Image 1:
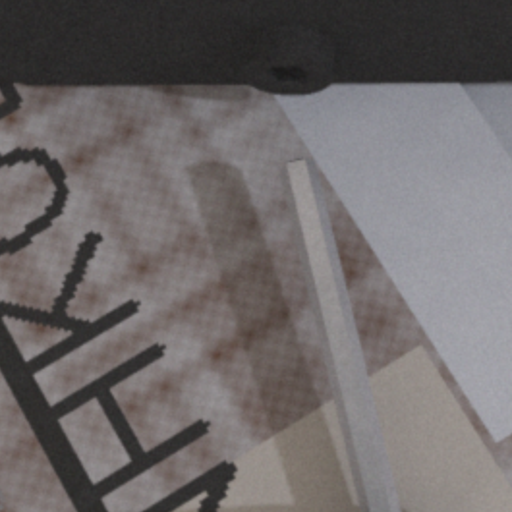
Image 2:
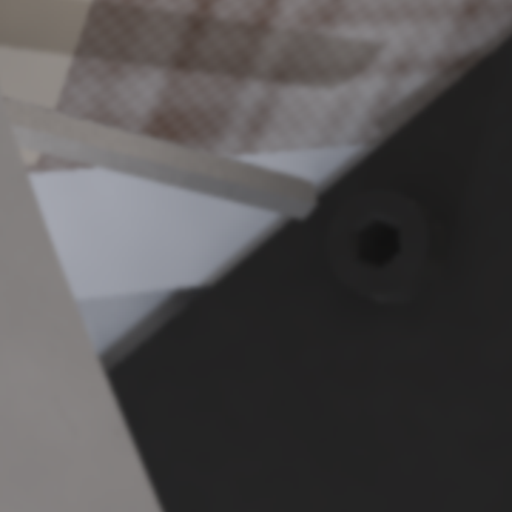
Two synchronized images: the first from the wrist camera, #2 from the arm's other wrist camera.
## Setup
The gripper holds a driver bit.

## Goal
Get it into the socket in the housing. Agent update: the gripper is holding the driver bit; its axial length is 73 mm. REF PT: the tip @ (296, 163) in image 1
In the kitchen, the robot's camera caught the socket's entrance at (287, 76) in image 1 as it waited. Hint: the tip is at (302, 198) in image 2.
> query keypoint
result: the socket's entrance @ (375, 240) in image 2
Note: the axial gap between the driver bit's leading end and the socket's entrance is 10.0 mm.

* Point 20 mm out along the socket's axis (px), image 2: (270, 182)
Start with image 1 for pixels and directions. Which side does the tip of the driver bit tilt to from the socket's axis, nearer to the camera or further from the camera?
Nearer
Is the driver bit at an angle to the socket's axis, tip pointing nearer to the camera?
Yes
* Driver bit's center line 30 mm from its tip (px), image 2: (66, 136)
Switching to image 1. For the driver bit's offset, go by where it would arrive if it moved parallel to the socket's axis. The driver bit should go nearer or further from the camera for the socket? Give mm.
Nearer, 2.7 mm.
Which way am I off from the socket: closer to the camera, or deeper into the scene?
Deeper into the scene.
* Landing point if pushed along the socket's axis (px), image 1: (298, 86)
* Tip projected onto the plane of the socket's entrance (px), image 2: (353, 226)
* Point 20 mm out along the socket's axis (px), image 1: (283, 236)
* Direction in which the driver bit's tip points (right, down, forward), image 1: [-0.24, -0.96, 0.11]
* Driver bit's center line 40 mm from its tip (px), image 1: (374, 485)
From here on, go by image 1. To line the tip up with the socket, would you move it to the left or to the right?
Left
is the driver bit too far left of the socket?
no
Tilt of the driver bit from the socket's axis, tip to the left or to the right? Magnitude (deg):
Left, 14 degrees
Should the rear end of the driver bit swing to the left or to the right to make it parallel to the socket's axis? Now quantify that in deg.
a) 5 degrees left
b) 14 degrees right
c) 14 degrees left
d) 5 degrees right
c
